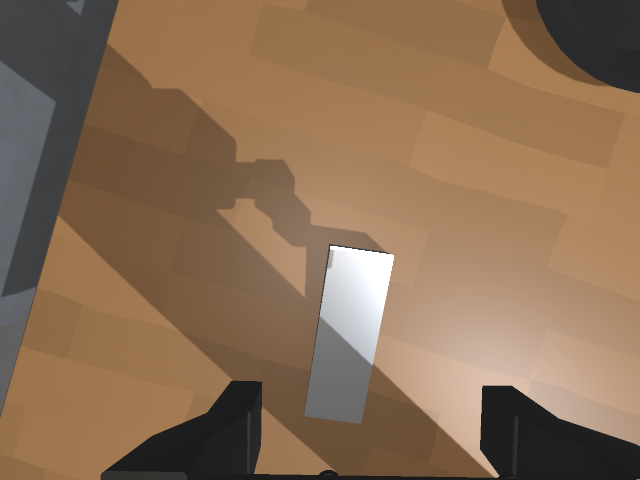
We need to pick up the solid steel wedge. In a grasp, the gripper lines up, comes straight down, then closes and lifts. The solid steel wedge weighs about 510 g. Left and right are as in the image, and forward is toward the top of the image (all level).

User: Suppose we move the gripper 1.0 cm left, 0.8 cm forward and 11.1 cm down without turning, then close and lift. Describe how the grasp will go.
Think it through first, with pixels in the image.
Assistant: Open fingertips: (271, 315) and (389, 317)
Their height above the table: 1.4 cm
Way in: clear.
The fingers overlap it by 0.6 cm from their tips.
Width at the pads: 3.9 cm
Once gripped, the pads press on it head-on.
Weight: about 510 g
Center of mass: (349, 314), 0.0 cm horizontally from the middle of where it's gripped
The pads can hold that.
Answer: It's held firmly, and lifts cleanly.

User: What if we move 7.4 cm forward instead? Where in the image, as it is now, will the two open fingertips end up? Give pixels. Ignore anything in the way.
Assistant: (260, 194) and (483, 199)

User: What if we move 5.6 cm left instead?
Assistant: (95, 414) and (316, 418)
